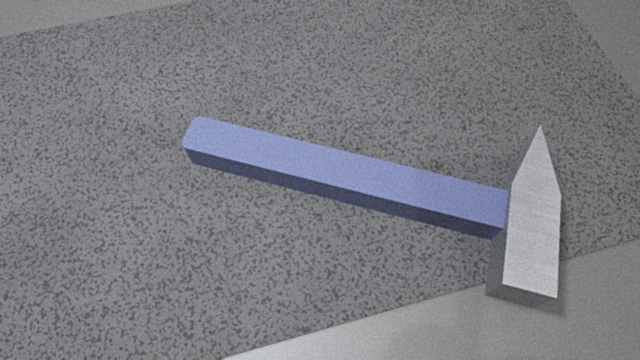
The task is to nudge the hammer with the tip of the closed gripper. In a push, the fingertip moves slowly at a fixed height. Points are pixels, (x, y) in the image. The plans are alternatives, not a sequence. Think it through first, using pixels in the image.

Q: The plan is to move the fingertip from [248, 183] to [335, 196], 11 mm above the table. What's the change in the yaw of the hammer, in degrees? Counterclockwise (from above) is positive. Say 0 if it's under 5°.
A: Center of mass: [502, 219]
The line of the push goes through the center of mass.
That leaves almost no lever to turn it.
Answer: 0

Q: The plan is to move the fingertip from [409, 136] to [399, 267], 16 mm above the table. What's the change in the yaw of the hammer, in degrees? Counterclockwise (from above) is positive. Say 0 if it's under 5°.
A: Center of mass: [502, 219]
Looking along the push, its line passes 62 mm right of the center of mass.
Pushing on the right turns it counterclockwise.
Answer: 49

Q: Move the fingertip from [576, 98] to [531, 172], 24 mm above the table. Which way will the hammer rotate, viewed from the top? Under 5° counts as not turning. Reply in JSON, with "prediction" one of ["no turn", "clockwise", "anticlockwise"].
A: Center of mass: [502, 219]
Looking along the push, its line passes 1 mm right of the center of mass.
The fingertip meets that side 53° from head-on, so it slides along it, and the force ends up right of the center of mass.
That turns it counterclockwise.
Answer: {"prediction": "anticlockwise"}

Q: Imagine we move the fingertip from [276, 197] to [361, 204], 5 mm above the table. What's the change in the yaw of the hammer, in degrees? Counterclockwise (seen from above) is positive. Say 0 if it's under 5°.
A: Center of mass: [502, 219]
Looking along the push, its line passes 7 mm left of the center of mass.
The fingertip meets that side 79° from head-on, so it slides along it, and the force ends up near the center of mass.
Answer: 0

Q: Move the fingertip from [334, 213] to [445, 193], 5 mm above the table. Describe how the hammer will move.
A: Center of mass: [502, 219]
Looking along the push, its line passes 28 mm left of the center of mass.
Pushing on the left turns it clockwise.
Answer: It slides, and turns clockwise by about 25° (seen from above).

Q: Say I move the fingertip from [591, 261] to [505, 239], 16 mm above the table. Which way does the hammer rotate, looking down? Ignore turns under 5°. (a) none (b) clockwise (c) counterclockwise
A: Center of mass: [502, 219]
Looking along the push, its line passes 14 mm left of the center of mass.
Pushing on the left turns it clockwise.
Answer: b

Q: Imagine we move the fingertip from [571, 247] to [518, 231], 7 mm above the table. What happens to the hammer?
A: Center of mass: [502, 219]
Looking along the push, its line passes 1 mm left of the center of mass.
That leaves almost no lever to turn it.
Answer: It slides along with almost no turn.

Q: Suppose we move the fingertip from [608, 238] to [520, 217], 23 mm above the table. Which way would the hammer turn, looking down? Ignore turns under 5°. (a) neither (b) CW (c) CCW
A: Center of mass: [502, 219]
The line of the push goes through the center of mass.
That leaves almost no lever to turn it.
Answer: a
